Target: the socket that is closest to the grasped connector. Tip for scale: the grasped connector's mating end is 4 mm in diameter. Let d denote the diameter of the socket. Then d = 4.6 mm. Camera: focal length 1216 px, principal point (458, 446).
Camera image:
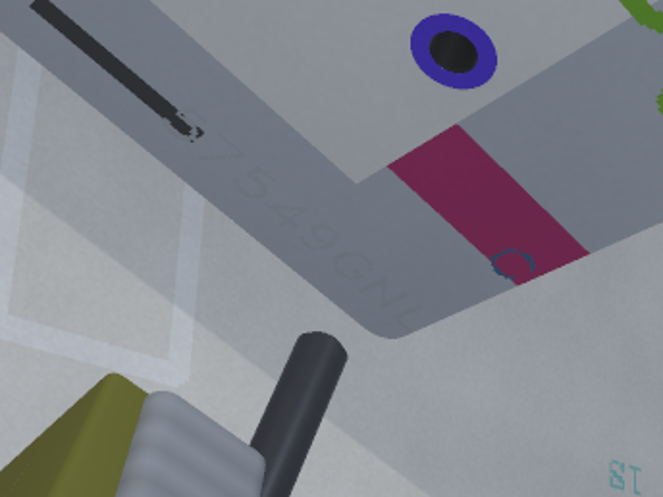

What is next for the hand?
It's lined up and straight, so slide it straight in.
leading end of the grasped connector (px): (324, 343)
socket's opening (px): (453, 52)
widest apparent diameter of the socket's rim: 52 px
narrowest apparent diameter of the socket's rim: 39 px
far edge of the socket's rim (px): (445, 70)
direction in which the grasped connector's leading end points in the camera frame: [0.28, -0.81, 0.51]
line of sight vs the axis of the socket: 42.4°
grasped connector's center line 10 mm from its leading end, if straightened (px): (276, 453)
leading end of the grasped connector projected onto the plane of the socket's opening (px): (453, 51)
